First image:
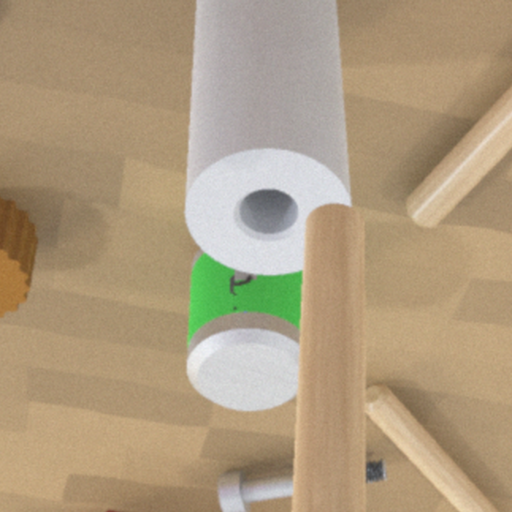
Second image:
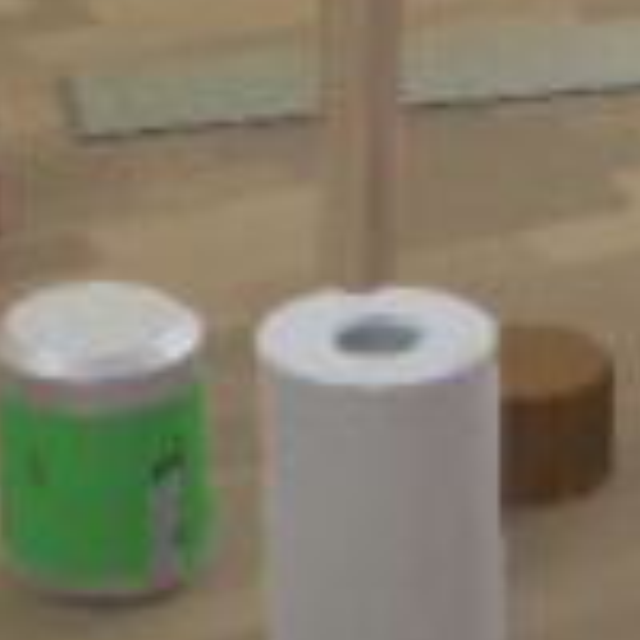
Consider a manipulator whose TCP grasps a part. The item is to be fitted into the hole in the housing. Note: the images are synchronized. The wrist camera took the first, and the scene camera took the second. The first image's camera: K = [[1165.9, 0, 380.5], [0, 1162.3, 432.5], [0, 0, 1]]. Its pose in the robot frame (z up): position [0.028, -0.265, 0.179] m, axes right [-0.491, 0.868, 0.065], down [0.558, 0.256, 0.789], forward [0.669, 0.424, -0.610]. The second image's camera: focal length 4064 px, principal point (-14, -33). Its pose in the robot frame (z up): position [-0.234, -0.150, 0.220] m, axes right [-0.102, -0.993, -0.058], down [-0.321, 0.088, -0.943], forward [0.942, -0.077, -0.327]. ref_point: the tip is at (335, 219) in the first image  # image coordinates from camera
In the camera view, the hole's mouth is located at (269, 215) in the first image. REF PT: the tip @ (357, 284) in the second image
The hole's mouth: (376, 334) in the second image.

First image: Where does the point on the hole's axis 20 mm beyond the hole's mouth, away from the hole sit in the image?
(270, 316)

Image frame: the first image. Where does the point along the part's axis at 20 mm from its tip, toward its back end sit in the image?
(332, 329)

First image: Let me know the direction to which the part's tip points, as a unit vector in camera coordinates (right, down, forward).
[-0.01, -0.79, 0.62]

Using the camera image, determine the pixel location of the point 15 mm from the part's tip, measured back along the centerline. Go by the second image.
(360, 136)

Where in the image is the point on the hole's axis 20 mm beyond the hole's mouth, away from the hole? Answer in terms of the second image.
(371, 147)

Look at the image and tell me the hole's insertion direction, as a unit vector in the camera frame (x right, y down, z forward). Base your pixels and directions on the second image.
[0.06, 0.94, 0.33]

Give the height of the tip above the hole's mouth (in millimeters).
11.0 mm

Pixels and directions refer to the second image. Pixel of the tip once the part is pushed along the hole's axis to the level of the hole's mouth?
(360, 389)

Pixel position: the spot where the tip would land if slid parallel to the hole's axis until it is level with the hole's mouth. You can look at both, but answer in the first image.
(331, 165)

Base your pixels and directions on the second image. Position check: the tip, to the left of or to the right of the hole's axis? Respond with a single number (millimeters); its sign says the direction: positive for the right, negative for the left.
-1.7

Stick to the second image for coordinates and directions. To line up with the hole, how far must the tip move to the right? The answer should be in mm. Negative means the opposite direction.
1.7

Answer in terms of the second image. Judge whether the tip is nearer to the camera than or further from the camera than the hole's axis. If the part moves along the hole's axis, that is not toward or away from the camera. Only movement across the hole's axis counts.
nearer

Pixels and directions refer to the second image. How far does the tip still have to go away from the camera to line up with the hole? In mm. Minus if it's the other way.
12.5

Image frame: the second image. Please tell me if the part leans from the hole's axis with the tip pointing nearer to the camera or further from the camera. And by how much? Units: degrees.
nearer, 2°
